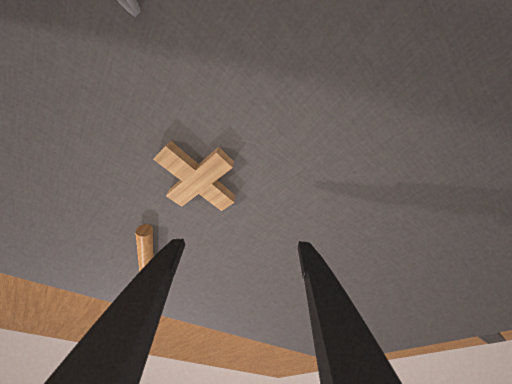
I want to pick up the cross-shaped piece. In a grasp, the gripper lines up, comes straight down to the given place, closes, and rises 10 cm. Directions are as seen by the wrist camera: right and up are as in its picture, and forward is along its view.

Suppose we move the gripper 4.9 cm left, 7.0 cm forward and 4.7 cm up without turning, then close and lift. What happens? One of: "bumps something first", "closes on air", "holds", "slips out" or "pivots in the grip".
holds

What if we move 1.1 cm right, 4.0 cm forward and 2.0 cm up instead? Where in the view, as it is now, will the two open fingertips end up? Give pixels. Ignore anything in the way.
(214, 206) and (300, 208)

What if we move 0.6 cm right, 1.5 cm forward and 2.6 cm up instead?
(200, 200) and (302, 202)
